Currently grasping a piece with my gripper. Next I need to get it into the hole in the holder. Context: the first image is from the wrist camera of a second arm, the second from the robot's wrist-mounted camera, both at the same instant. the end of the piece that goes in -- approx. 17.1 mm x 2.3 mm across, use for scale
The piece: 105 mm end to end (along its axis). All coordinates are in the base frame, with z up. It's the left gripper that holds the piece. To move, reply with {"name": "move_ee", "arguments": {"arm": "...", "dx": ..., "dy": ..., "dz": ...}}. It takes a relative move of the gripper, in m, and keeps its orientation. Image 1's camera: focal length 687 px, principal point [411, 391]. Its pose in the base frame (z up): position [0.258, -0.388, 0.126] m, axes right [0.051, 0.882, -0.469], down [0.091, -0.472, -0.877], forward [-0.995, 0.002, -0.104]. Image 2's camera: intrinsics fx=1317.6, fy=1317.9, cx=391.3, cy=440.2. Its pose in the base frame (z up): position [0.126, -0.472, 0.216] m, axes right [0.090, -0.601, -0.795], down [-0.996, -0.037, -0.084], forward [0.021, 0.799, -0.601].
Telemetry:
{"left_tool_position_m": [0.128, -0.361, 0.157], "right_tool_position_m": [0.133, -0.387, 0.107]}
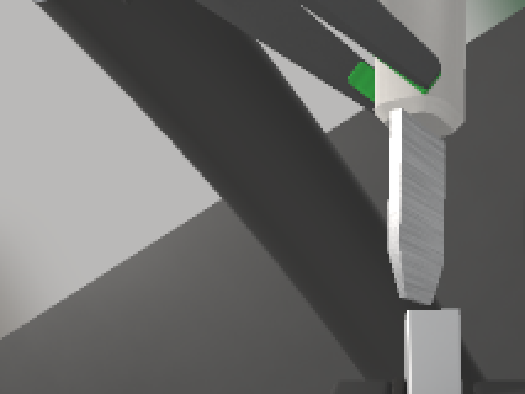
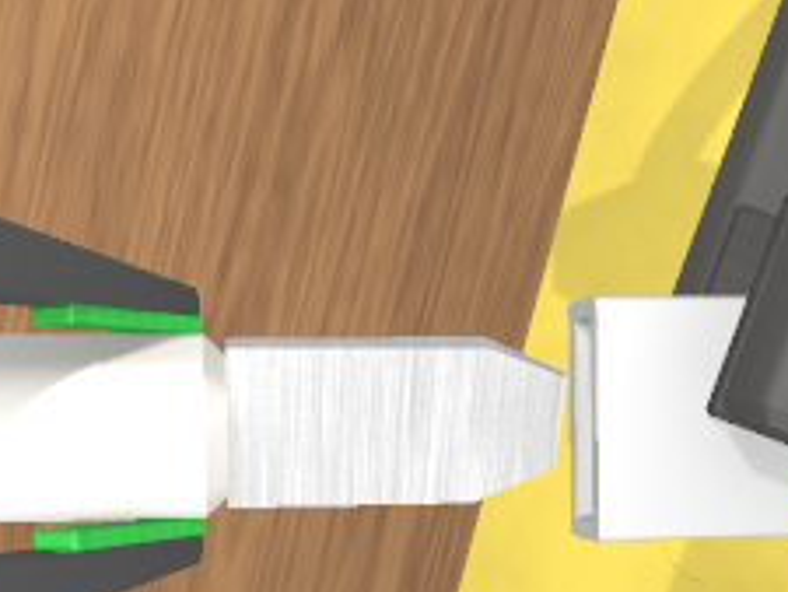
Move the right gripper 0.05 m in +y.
{"name": "move_ee", "arguments": {"arm": "right", "dx": 0.000, "dy": 0.050, "dz": 0.000}}
